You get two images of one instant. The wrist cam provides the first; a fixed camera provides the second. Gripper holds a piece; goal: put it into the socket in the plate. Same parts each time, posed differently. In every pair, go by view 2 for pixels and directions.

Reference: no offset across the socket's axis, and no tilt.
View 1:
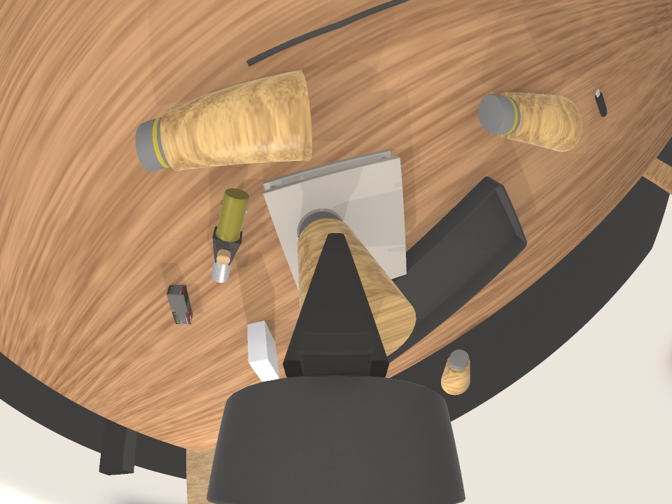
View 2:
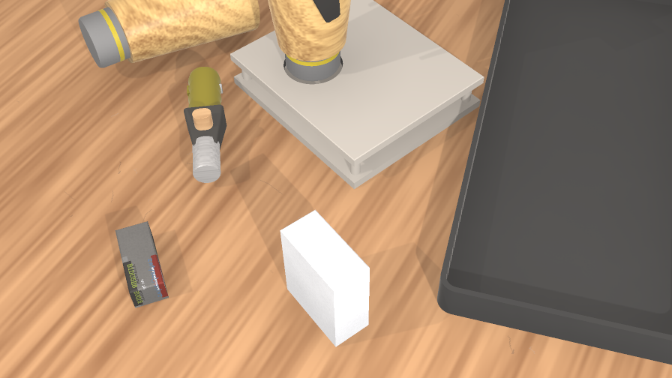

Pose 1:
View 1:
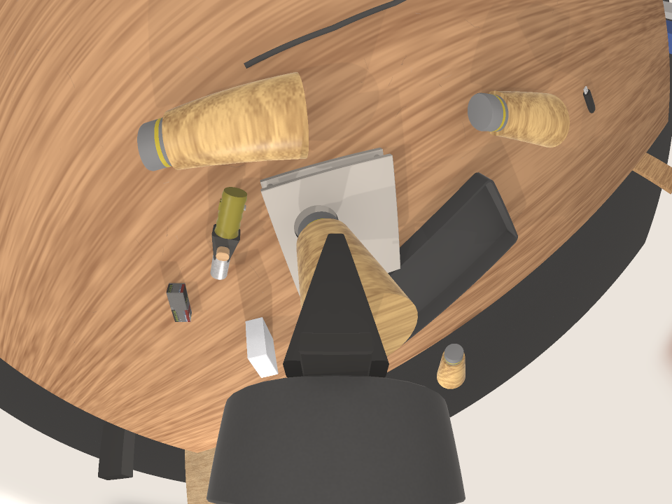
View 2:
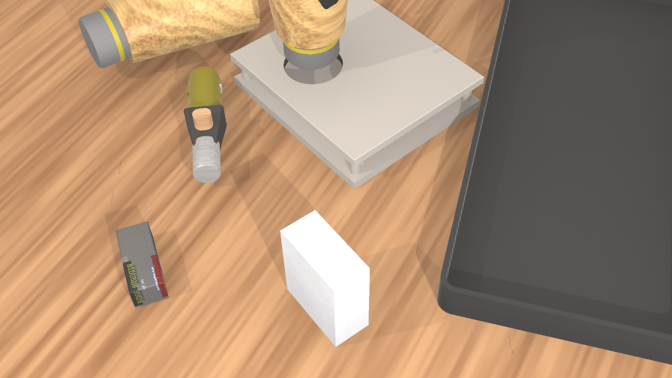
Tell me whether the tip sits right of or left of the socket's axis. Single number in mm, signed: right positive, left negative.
0
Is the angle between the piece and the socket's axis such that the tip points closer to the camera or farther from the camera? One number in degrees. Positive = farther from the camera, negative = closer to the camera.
0.1
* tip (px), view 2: (311, 51)

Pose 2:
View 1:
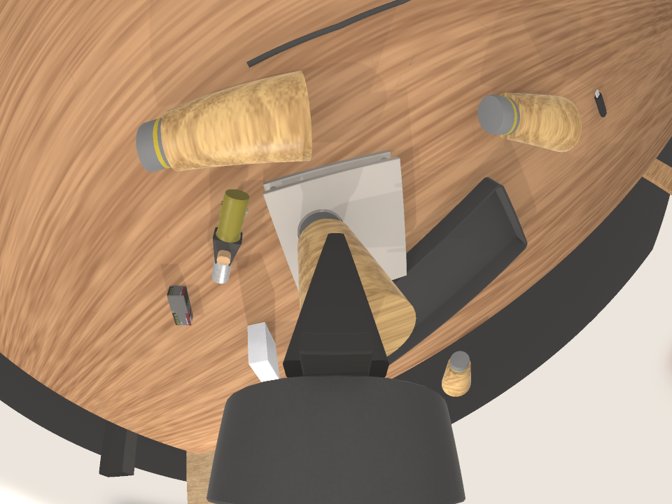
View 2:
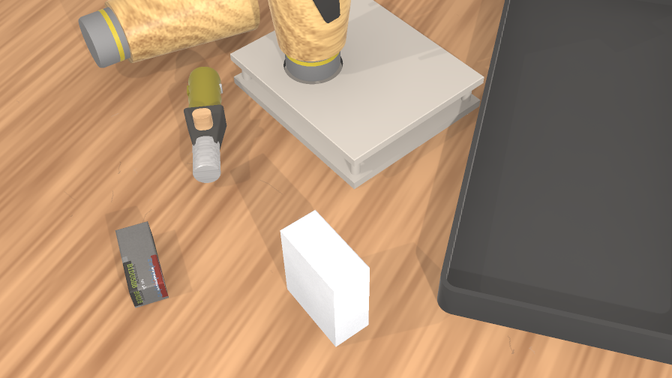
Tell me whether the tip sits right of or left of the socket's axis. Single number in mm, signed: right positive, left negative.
0
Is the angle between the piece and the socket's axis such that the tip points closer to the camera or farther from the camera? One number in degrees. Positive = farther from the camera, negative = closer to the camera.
0.2
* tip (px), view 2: (313, 63)
